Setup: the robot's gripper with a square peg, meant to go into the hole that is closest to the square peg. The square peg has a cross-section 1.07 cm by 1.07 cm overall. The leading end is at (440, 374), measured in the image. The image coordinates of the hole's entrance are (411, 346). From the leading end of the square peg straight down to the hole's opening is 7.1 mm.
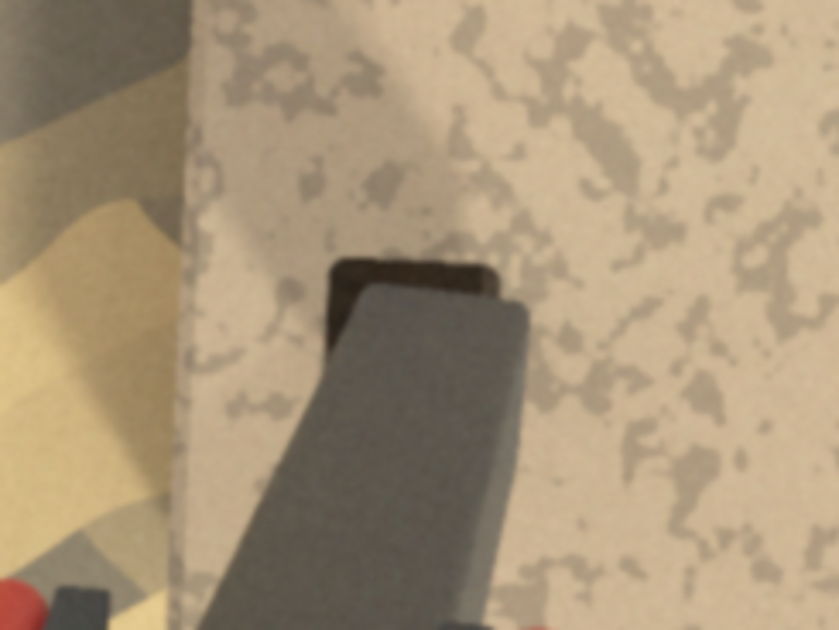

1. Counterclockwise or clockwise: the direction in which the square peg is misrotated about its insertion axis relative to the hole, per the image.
clockwise
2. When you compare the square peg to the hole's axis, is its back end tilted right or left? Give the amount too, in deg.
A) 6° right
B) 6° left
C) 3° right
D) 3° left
B
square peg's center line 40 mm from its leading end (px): (369, 582)
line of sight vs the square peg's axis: 15°
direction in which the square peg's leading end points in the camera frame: [0.14, -0.01, 0.99]
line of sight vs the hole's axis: 14°
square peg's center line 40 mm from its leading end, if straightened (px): (461, 588)
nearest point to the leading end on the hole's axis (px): (413, 374)
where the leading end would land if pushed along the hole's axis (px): (437, 346)
